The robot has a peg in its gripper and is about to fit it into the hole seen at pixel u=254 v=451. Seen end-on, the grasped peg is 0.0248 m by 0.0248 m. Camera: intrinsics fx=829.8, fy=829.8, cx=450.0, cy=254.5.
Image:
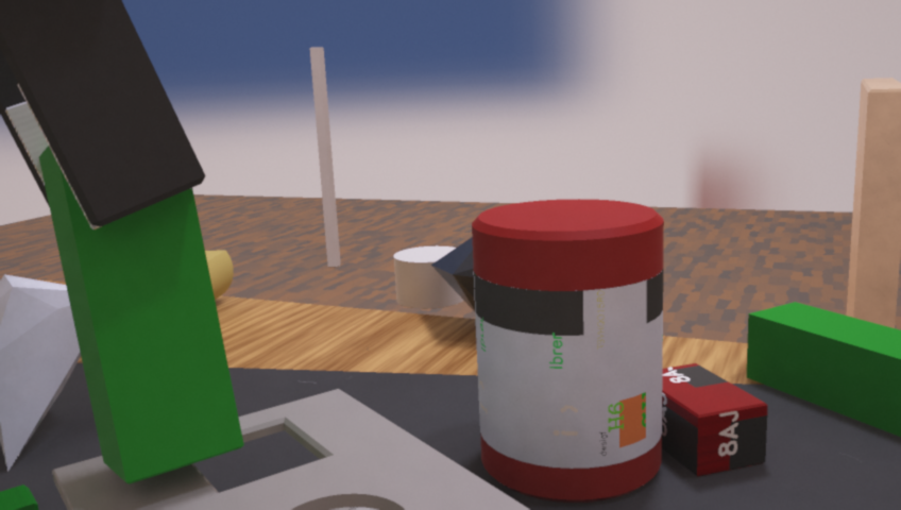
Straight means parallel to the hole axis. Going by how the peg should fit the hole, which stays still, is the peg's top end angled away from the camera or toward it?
The top end is angled 11 degrees away from the camera.
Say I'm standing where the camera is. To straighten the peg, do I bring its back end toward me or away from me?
Toward
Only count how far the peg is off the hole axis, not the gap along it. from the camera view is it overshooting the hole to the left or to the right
to the left
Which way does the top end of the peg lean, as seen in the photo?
Left
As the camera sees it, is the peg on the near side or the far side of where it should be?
the near side
